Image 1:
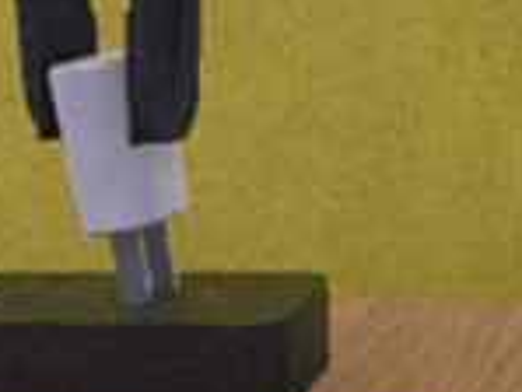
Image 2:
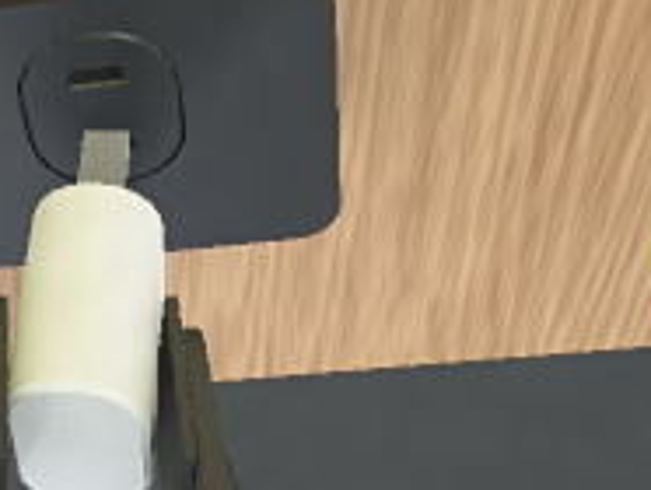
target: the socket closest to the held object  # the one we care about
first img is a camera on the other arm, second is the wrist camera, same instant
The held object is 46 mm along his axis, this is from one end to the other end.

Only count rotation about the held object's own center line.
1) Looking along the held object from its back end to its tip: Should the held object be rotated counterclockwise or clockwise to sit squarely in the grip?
Clockwise
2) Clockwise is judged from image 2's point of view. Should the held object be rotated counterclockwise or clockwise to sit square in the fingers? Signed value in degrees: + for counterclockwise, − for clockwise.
-7
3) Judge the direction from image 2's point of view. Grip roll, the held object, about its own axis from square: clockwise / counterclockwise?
Counterclockwise
